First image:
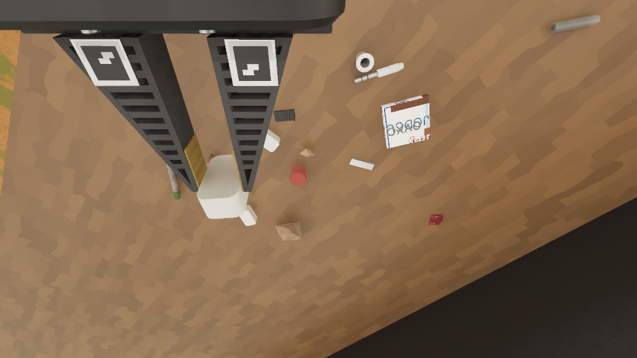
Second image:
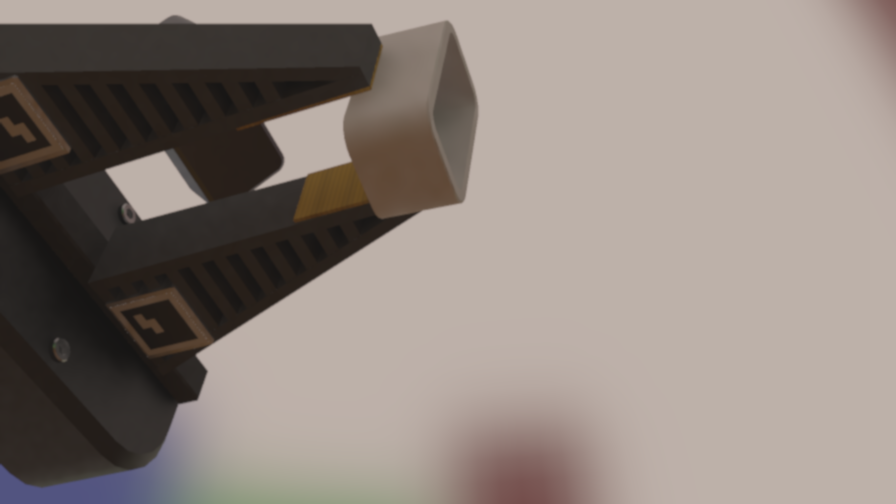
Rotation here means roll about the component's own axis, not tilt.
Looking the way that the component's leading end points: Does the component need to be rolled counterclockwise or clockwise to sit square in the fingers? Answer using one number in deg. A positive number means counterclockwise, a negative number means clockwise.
-2

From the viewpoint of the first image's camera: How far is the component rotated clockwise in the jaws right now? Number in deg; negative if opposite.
-2

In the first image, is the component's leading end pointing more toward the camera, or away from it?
Away

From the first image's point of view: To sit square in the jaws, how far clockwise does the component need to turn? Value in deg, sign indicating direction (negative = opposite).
2
